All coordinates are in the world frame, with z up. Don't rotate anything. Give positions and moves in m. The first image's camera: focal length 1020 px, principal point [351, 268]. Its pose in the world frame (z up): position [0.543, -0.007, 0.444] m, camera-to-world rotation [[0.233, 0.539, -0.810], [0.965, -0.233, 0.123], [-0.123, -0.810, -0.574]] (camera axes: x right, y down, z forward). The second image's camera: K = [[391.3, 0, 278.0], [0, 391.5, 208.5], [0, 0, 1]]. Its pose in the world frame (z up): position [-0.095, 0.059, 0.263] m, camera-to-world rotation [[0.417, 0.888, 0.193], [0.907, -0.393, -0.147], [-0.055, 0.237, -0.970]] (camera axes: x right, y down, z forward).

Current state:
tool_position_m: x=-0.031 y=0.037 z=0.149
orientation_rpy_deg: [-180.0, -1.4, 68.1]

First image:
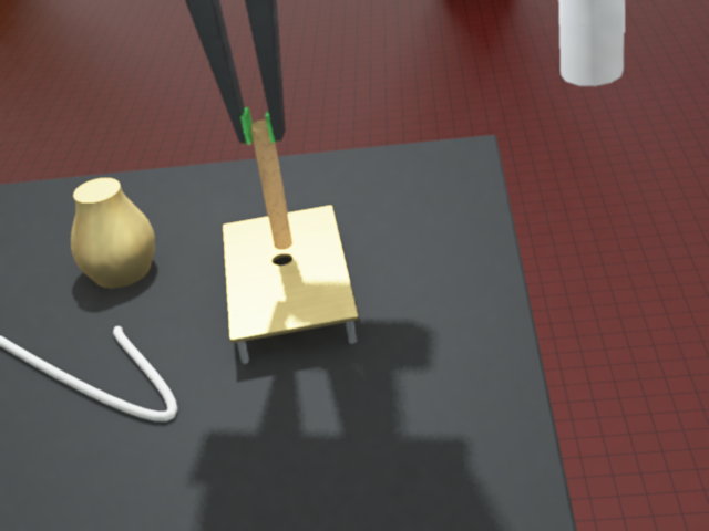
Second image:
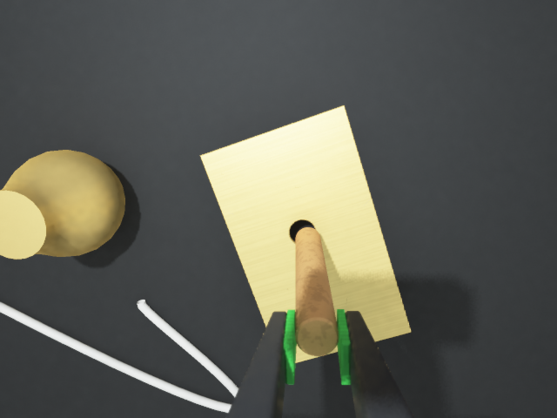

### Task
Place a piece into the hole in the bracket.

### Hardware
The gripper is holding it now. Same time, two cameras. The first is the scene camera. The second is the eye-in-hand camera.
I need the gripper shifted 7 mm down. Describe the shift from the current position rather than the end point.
x=0.000 y=0.000 z=-0.007
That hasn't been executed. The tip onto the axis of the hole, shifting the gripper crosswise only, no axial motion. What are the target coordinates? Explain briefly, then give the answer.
Now at x=-0.031 y=0.037 z=0.149
Move by x=-0.001 y=-0.003 z=0.000
x: -0.031 - 0.001 = -0.032
y: 0.037 - 0.003 = 0.034
z: 0.149 + 0.000 = 0.149
Answer: x=-0.032 y=0.034 z=0.149
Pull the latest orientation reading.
[-180.0, -1.4, 68.1]
